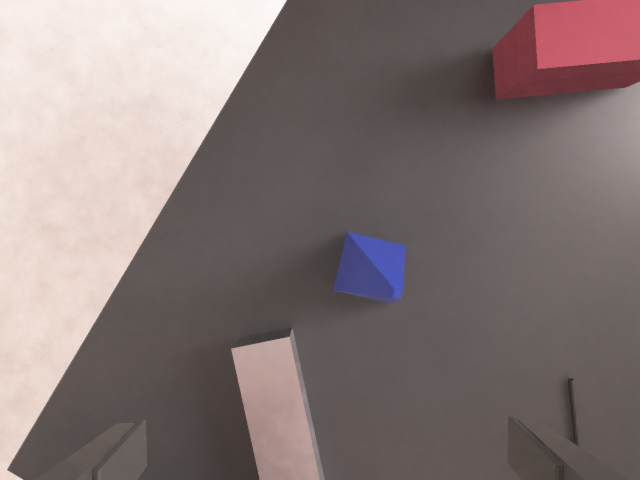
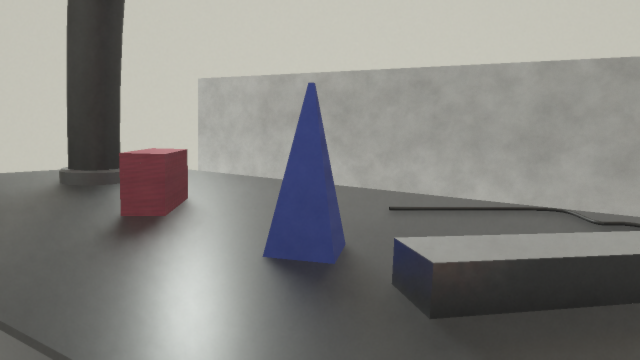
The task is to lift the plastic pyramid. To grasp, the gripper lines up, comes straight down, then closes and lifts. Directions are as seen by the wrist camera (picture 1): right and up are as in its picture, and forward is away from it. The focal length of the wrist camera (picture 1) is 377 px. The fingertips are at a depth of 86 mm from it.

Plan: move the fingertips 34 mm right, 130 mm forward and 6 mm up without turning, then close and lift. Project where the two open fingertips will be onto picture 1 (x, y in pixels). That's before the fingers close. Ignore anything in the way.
(309, 310) and (453, 308)

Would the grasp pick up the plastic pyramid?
No

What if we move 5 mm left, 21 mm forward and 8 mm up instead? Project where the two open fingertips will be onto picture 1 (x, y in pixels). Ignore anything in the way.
(162, 374) and (451, 371)

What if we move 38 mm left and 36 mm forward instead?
(82, 382) and (334, 379)

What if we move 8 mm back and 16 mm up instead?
(129, 387) and (526, 383)

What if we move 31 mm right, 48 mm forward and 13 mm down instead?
(297, 406) and (529, 404)

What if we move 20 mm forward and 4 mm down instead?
(180, 417) and (471, 414)

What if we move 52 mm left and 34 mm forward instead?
(34, 384) and (290, 382)

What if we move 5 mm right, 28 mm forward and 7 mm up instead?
(204, 370) and (476, 367)
